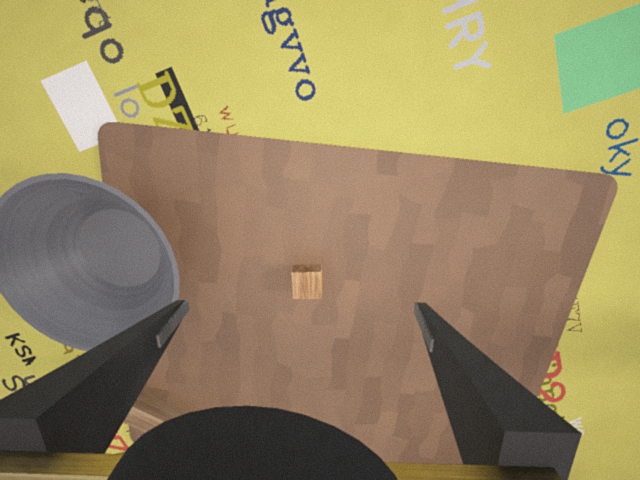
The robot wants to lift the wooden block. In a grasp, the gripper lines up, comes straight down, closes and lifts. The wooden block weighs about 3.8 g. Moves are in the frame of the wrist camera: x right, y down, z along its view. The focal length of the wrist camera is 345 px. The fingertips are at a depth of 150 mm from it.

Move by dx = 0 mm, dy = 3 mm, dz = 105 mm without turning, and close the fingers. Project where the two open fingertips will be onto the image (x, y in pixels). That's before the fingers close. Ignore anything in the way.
(242, 282) and (375, 283)

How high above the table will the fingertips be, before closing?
8 mm

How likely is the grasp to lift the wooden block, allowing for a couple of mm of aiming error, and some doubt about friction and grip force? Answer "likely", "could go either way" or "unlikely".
likely
